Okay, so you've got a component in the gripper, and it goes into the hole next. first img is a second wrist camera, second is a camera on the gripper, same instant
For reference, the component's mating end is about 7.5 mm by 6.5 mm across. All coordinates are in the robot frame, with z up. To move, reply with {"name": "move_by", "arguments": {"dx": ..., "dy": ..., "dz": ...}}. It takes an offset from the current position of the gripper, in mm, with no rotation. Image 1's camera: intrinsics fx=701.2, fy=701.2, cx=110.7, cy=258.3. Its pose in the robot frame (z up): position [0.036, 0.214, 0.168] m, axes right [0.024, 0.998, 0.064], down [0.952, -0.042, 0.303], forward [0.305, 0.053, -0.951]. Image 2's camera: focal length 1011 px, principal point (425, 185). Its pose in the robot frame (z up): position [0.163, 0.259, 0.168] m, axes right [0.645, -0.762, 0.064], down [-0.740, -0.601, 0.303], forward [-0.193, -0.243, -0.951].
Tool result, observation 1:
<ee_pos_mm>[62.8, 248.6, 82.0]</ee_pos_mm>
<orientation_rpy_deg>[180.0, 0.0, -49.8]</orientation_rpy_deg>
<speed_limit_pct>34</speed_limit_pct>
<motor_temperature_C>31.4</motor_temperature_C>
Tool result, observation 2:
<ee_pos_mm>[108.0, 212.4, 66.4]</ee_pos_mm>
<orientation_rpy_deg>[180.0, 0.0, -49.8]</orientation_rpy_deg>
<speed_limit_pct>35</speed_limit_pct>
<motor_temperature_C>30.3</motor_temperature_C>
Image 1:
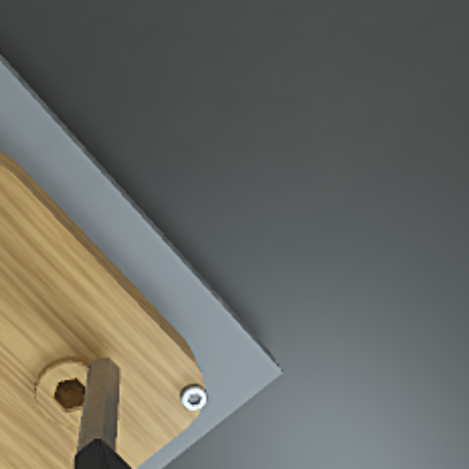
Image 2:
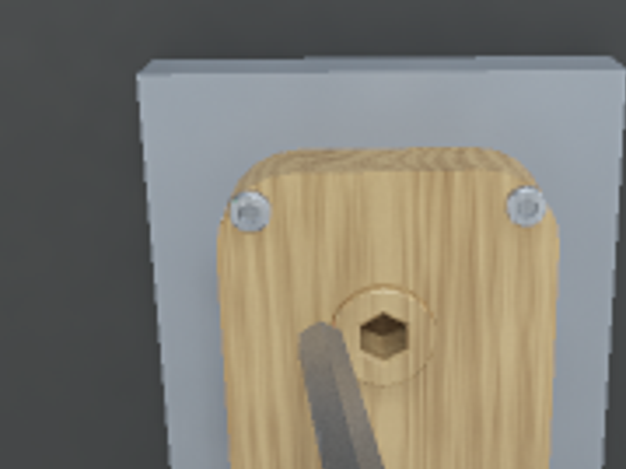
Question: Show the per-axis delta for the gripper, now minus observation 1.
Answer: [45.2, -36.2, -15.6]
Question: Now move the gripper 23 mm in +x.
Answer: {"name": "move_by", "arguments": {"dx": 23.0, "dy": 0.0, "dz": 0.0}}
